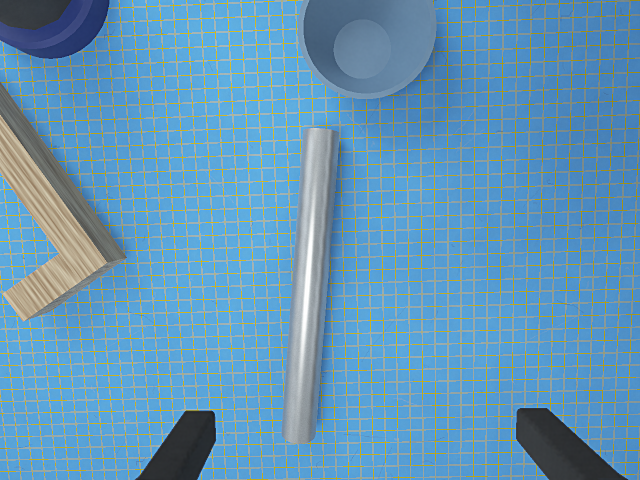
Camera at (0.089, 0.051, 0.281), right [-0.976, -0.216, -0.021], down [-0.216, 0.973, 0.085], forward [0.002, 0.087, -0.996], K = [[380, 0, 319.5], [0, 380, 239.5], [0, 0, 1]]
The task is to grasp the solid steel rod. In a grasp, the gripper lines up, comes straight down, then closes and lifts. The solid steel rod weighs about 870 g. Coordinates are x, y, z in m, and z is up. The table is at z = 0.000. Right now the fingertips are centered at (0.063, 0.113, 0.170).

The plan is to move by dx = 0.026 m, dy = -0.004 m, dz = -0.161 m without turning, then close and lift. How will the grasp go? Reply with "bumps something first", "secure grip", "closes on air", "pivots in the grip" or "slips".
secure grip

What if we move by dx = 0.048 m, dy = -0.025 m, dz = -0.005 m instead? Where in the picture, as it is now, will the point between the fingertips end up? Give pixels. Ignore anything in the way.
(232, 309)
